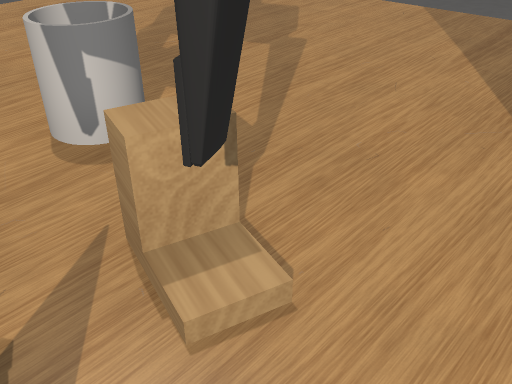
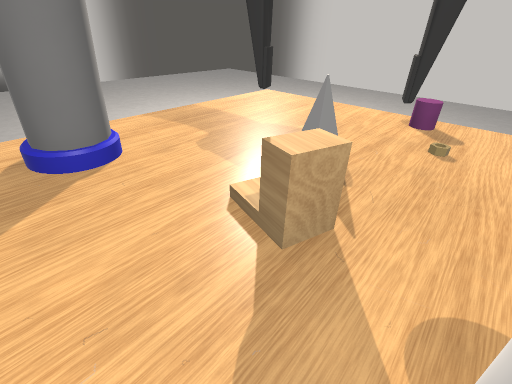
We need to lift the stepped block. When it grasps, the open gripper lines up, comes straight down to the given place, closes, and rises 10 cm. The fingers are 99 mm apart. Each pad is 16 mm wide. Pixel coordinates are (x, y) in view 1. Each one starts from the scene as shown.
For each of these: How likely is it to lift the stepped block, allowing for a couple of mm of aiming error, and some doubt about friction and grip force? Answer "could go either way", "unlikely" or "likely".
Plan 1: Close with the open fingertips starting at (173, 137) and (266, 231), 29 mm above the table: likely
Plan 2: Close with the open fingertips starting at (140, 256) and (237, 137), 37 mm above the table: could go either way
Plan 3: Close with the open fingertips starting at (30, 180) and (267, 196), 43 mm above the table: unlikely
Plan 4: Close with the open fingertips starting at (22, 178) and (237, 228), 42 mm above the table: unlikely
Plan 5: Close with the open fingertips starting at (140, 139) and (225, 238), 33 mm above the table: likely
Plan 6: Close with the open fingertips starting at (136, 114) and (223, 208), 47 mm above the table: likely
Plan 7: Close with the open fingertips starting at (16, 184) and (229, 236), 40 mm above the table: unlikely
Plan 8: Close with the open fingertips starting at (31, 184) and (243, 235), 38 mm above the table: unlikely
